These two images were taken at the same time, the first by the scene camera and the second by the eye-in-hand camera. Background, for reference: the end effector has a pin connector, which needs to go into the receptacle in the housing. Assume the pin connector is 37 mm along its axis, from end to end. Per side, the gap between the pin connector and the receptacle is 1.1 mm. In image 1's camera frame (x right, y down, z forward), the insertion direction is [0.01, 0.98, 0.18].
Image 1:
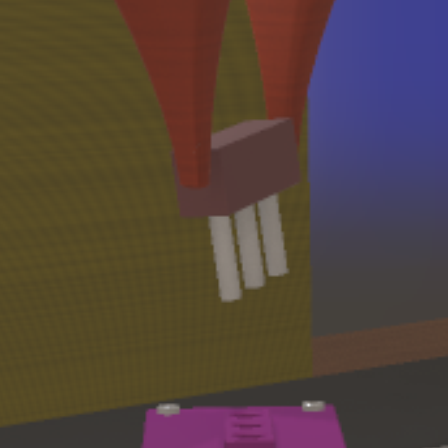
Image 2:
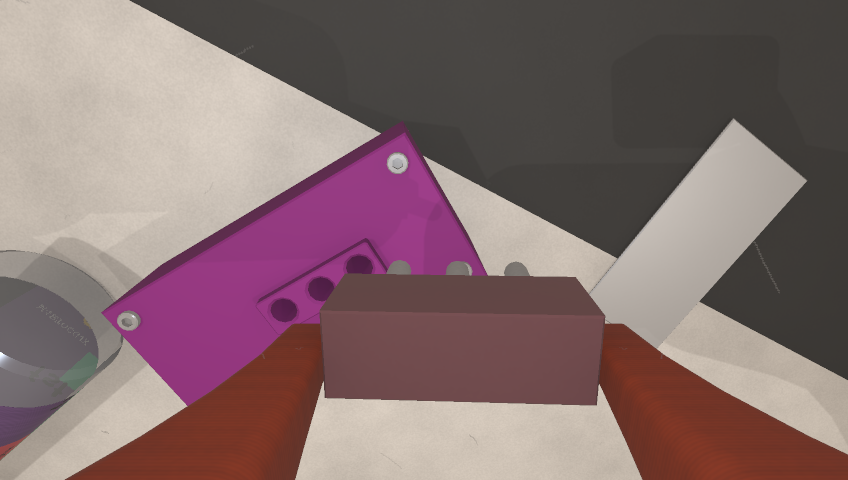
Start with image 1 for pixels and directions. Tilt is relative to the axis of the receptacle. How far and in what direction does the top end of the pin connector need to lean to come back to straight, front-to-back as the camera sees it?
4° away from the camera
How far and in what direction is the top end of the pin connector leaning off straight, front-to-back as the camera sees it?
4° toward the camera
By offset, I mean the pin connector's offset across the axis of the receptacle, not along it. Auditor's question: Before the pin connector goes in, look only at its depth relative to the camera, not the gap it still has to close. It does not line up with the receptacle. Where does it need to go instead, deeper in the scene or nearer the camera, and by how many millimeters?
Nearer the camera, 36.4 mm
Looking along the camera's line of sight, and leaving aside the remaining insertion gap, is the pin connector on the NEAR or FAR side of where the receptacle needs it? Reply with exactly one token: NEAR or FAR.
FAR
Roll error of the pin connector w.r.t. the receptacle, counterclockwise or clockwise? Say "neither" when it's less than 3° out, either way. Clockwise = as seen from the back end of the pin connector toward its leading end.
Clockwise
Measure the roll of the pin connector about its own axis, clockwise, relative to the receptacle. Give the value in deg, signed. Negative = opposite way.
30
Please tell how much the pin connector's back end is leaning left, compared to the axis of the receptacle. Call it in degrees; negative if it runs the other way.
7
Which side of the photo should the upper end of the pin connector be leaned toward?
The right.
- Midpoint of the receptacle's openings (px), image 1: (248, 424)
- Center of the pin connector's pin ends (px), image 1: (255, 285)
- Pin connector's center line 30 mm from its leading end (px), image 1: (237, 162)
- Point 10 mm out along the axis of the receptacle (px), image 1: (247, 380)
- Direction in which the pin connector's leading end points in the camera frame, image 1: [0.12, 0.96, 0.26]
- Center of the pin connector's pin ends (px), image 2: (457, 271)
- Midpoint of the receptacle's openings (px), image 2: (320, 290)
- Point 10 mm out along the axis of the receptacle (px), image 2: (315, 307)
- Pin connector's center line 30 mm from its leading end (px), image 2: (458, 336)
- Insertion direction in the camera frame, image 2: [-0.07, -0.32, 0.95]
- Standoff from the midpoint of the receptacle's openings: 26.6 mm
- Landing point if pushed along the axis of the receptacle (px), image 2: (444, 232)
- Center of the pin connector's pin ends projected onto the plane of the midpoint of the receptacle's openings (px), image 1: (257, 394)
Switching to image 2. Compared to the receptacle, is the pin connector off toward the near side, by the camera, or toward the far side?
Toward the near side, 18.6 mm.
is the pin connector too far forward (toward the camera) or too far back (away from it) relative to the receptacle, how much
too far forward, 18.6 mm
